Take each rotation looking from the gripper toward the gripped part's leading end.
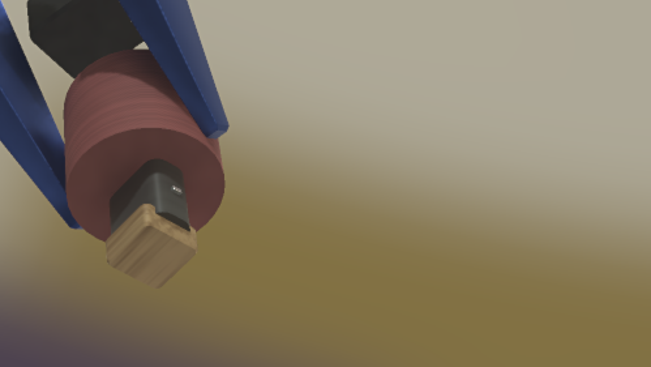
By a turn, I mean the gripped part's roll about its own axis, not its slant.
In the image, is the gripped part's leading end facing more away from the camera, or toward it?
toward

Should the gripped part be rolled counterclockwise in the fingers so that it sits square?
yes

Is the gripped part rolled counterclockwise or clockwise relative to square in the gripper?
clockwise
